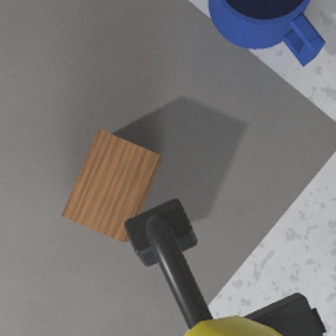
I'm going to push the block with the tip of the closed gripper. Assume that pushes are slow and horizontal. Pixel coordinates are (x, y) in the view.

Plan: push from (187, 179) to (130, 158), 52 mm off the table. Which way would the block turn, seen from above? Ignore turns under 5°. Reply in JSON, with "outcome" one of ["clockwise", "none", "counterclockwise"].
{"outcome": "counterclockwise"}
